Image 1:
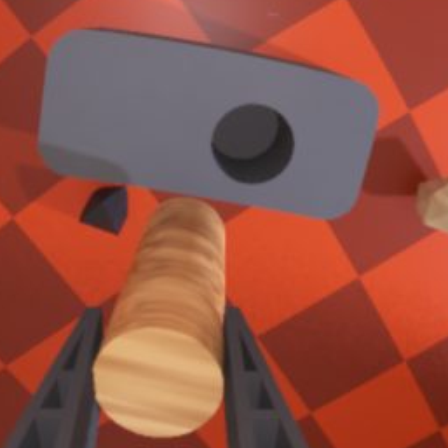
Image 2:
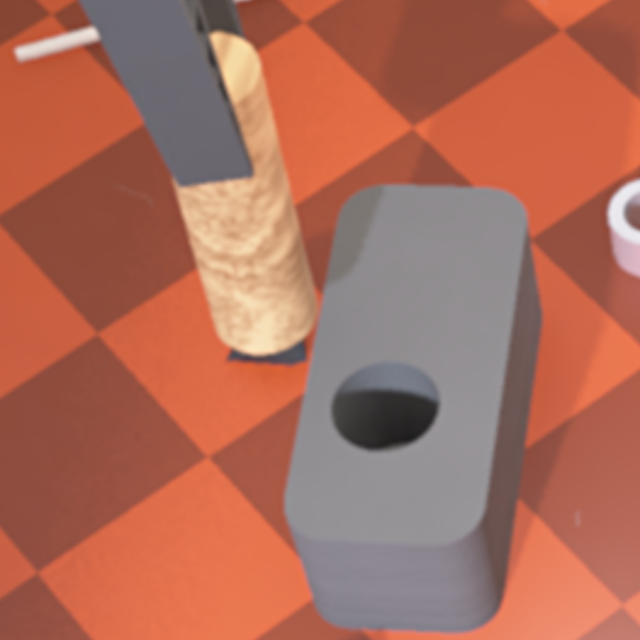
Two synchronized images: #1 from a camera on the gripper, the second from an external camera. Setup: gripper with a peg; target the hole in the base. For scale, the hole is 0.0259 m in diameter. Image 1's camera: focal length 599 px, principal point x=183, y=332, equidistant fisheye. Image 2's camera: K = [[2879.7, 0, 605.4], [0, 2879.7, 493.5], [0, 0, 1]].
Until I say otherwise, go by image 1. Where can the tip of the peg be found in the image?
x=184, y=236
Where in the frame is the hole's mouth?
x=253, y=144
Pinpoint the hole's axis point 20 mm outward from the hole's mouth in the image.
x=260, y=159
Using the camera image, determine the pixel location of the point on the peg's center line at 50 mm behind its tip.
x=170, y=312
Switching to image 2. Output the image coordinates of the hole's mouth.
x=385, y=406
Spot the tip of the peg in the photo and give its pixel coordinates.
x=265, y=313
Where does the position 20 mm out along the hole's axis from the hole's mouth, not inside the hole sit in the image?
x=373, y=356
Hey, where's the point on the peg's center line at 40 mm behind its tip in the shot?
x=235, y=198
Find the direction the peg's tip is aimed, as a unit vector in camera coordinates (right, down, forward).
[0.07, 0.60, 0.80]
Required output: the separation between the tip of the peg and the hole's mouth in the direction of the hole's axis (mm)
13 mm
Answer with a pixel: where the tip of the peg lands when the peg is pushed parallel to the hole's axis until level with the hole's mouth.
x=275, y=344
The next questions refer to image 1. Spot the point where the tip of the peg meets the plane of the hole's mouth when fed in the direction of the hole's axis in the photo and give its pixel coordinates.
x=184, y=222
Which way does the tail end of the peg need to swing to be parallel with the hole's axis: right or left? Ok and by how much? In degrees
Right, 3.5°
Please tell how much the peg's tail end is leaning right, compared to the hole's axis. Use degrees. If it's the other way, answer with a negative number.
-3.5
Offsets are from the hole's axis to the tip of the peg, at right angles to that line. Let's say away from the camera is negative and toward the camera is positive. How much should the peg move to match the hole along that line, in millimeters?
+21 mm
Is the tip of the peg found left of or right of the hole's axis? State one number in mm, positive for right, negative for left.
-26
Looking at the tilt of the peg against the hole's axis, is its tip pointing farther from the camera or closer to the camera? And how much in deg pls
Farther, 1.2°
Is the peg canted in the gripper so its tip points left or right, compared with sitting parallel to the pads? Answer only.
Right
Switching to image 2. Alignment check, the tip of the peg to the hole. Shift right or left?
Right
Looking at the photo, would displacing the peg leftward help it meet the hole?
No
